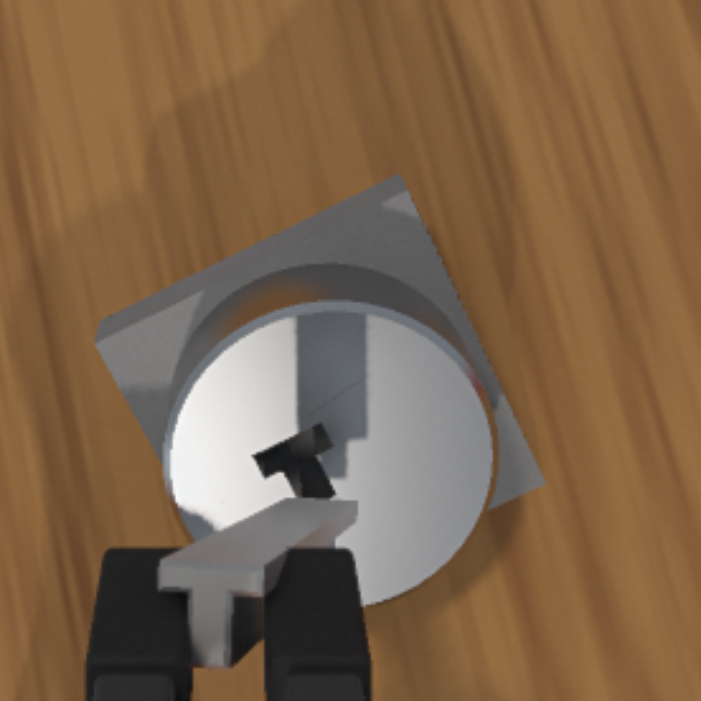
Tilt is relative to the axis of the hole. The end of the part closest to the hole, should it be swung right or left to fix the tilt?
It should be swung left.
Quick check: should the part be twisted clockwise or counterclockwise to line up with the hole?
counterclockwise
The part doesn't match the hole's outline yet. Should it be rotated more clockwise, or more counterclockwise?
It should be rotated more counterclockwise.
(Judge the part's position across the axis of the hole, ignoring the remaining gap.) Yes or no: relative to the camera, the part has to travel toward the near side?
Yes
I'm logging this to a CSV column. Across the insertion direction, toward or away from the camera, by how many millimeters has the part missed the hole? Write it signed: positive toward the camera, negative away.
-4
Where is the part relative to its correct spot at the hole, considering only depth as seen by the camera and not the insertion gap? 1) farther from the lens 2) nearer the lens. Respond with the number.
1
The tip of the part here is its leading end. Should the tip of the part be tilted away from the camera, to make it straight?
No
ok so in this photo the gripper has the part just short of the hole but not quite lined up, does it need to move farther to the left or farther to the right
farther to the left
